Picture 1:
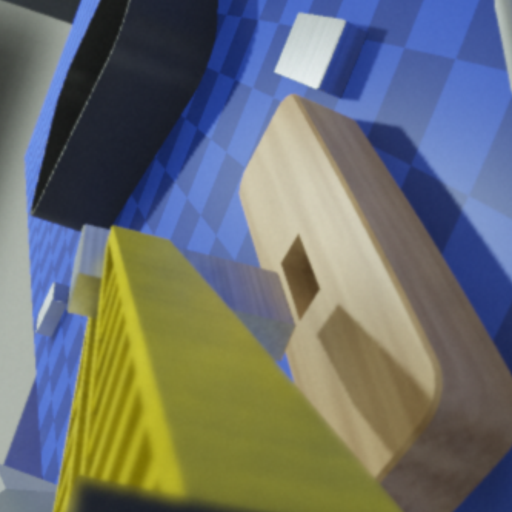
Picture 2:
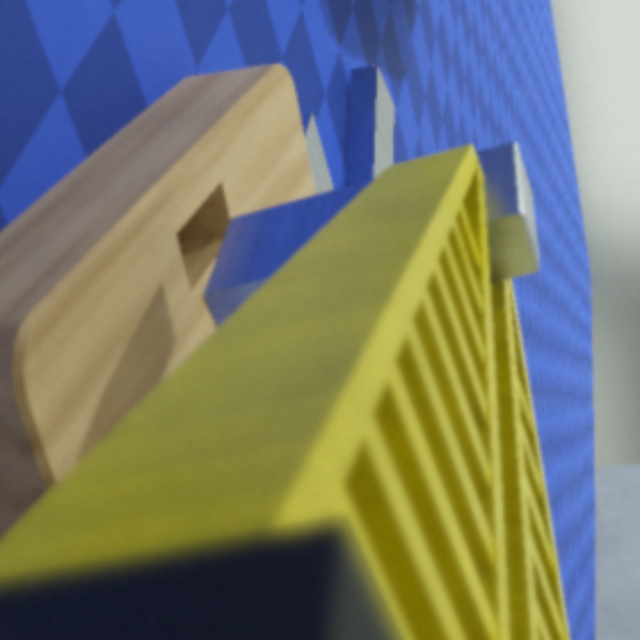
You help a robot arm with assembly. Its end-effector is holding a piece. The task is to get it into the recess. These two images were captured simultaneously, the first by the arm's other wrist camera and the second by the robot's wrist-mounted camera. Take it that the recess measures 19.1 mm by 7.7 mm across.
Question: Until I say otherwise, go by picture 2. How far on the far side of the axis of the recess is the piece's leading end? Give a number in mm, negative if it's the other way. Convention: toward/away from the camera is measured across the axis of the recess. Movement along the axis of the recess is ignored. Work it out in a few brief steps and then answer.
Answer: Picture 2: tip at (226, 280), recess at (206, 233)
Picture 1: tip at (280, 315), recess at (299, 275)
Let g be the gap along the axis, d the offset away from picture 2's camera, and s the offset downward in picture 2
s ≈ 5.9 mm
In picture 2 it looks 1.7 mm out along the axis: 0.93 g + 0.36 d - 0.01 s = 1.7
In picture 1 it looks 7.4 mm across the axis (down is positive): -0.75 d - 0.66 s = 7.4
Solving: g = 7.7 mm, d = -15.1 mm
Answer: -15.1
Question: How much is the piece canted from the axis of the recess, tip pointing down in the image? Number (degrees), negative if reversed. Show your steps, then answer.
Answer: Tip at (226, 280)
30 mm back along its center line: (479, 215)
If it were straight, that would be at (486, 255)
The difference has a component of 41.2 px up in the image
At about 9.15 px/mm, that's 41.2 / 9.15 = 4.5 mm
Its back end leans asin(4.5 / 30) = 9° that way, so its tip points down in the image
Answer: +9
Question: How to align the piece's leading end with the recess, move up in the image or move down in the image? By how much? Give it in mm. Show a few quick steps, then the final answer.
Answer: Tip at (226, 280), recess at (206, 233)
Gap along the axis ≈ 7.6 mm
Pushed straight in, it lands at (166, 286)
Its miss has a component of 48.6 px down in the image
Scale that way ≈ 8.18 px/mm
Offset = 48.6 / 8.18 = 5.9 mm
Answer: 5.9 mm up
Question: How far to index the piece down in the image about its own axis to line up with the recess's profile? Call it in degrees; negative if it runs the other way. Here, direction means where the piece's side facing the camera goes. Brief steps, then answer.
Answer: Across its tip, its midline runs from (215, 254) to (238, 306)
Matched to the recess, that would run from (216, 253) to (237, 308)
So it's rolled about 6° down in the image
Answer: -6
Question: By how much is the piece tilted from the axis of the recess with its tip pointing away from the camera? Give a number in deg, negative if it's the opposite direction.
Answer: -1
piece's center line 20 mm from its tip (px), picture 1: (167, 287)
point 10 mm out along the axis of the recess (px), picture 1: (253, 259)
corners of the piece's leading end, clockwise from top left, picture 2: (229, 218), (250, 267), (224, 349), (200, 295)
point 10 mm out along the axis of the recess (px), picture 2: (280, 225)
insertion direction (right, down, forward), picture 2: [-0.98, 0.10, 0.18]
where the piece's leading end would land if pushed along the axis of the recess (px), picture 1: (318, 327)
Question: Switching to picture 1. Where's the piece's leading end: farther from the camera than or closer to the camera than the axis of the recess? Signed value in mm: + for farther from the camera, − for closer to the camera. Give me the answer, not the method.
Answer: -14.2
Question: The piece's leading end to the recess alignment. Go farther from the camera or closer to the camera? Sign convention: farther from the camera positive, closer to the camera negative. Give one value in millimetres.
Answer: +14.2
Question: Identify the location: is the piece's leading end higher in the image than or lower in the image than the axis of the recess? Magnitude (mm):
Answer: 7.8 mm lower
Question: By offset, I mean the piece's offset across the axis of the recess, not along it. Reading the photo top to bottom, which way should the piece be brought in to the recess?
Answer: Toward the top
